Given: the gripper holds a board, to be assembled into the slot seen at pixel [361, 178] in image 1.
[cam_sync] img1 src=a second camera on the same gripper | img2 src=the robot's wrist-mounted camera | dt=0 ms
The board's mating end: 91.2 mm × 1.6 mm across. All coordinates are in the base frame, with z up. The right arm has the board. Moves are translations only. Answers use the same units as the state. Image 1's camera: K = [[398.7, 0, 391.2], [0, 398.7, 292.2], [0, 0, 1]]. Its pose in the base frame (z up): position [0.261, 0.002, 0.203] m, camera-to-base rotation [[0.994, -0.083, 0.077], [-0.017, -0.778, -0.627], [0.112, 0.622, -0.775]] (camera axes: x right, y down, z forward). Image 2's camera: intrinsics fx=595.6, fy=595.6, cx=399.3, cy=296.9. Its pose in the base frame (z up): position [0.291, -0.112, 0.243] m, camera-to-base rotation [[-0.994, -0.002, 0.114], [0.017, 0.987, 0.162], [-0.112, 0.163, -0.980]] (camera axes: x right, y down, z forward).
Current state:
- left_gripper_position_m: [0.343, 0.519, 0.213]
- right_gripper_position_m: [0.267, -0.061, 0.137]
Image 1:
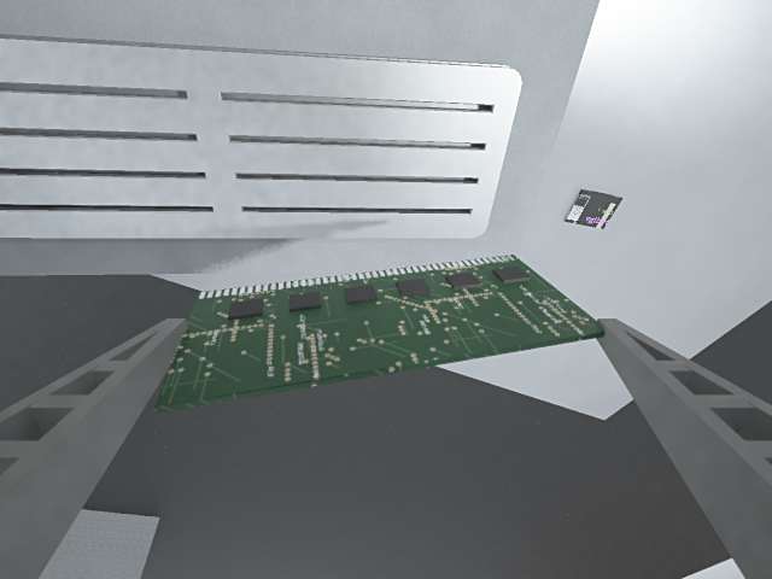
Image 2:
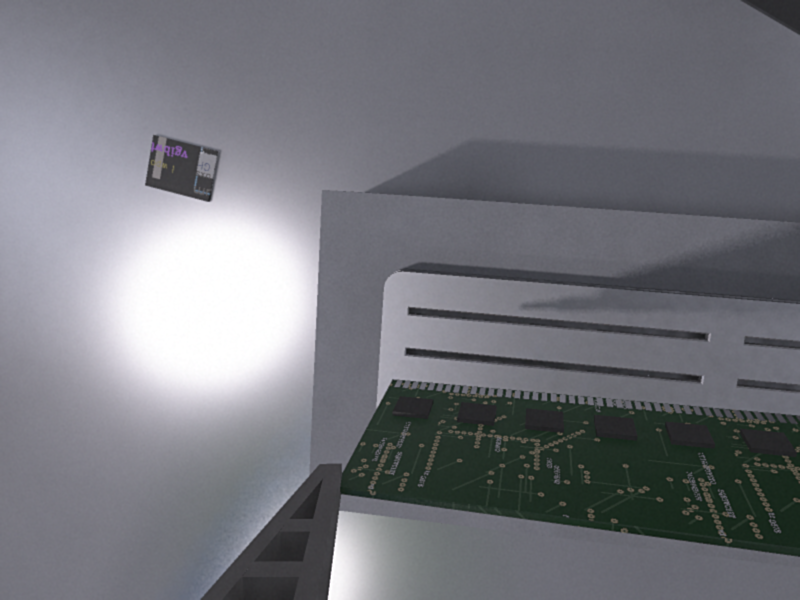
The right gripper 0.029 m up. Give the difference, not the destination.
[0.000, 0.000, 0.029]
